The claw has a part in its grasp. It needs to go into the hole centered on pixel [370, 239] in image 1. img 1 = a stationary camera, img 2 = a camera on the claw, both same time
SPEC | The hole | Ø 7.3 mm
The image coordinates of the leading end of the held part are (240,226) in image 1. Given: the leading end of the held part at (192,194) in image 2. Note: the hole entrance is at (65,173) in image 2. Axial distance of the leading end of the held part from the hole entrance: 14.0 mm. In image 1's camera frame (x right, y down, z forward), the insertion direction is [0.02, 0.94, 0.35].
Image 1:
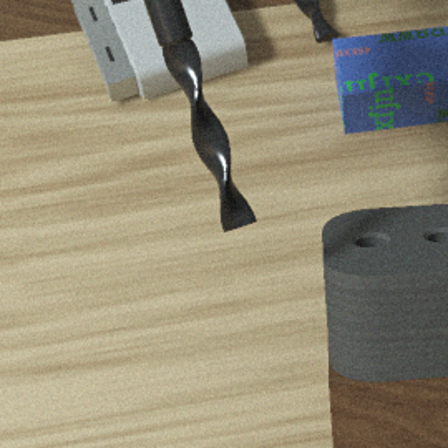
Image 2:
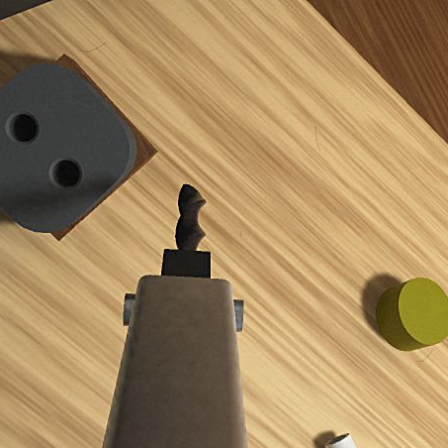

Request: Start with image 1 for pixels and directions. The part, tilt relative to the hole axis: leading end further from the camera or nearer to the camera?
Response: Nearer
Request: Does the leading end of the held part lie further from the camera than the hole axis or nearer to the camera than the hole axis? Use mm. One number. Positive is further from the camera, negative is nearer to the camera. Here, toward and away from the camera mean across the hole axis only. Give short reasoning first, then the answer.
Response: Leading end at (240,226), hole at (370,239)
Gap along the axis ≈ 14.0 mm
Pushed straight in, it lands at (246,288)
Its miss has a component of 39.3 px nearer to the camera
Scale that way ≈ 1.84 px/mm
Offset = 39.3 / 1.84 = 21.4 mm
Answer: -21.4
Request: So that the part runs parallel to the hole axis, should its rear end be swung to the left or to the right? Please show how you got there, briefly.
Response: Leading end at (240,226)
30 mm back along its center line: (192,87)
If it were straight, that would be at (227,86)
The difference has a component of 38.0 px to the left
At about 5.09 px/mm, that's 38.0 / 5.09 = 7.5 mm
Its rear end leans asin(7.5 / 30) = 14° that way, so its leading end points to the right
Answer: Right
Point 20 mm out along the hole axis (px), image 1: (365,155)
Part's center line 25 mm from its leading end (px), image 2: (190,239)
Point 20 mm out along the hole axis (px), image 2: (51,176)
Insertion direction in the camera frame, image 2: [-0.07, -0.17, 0.98]
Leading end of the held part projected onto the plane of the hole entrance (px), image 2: (193,191)
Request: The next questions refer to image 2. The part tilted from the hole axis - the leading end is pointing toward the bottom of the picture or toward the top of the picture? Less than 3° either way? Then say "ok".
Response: Up
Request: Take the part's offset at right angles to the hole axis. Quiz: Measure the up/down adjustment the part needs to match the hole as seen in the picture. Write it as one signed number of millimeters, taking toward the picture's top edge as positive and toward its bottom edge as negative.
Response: +4.8 mm
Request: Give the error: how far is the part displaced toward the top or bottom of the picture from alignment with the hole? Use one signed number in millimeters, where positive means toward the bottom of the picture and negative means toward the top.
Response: +4.8 mm
